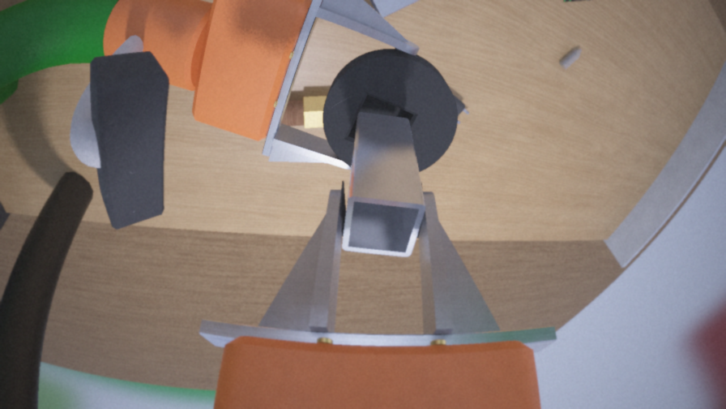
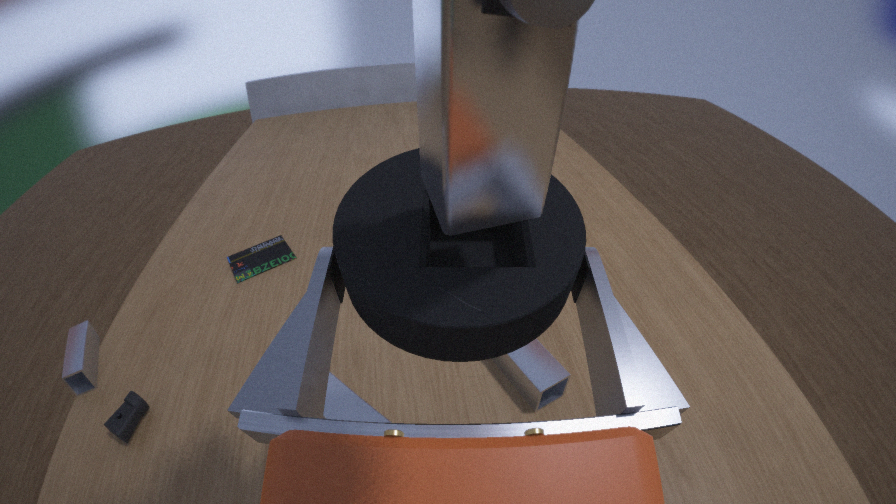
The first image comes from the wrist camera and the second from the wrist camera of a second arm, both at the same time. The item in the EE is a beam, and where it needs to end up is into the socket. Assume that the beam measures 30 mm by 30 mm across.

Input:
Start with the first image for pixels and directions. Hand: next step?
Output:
Turn the beam 16.0° clockwise, as seen from its back end. Then push it straight in.
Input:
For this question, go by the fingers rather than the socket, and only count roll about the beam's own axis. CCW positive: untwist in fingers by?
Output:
+7.0°
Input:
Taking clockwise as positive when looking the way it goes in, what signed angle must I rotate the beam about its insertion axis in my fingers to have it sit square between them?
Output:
-7.0°
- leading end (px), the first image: (380, 137)
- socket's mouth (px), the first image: (380, 126)
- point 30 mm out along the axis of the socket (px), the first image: (380, 150)
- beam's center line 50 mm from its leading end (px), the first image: (381, 187)
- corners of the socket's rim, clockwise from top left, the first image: (367, 95), (414, 115), (392, 154), (347, 137)
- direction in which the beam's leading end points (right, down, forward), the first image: [0.03, -0.64, 0.77]
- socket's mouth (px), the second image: (475, 225)
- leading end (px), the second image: (479, 191)
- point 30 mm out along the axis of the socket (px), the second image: (480, 149)
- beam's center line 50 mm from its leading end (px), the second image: (488, 30)
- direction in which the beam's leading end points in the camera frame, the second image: [0.00, 0.65, 0.76]
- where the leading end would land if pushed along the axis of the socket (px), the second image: (476, 225)
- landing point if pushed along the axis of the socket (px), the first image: (380, 127)
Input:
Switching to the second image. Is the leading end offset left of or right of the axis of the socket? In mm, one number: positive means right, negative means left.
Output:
0.4
